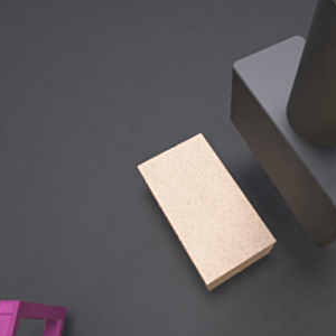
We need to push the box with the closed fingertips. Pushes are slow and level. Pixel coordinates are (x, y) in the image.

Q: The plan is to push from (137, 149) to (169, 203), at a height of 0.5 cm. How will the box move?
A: It slides, and turns counterclockwise by about 15° (seen from above).
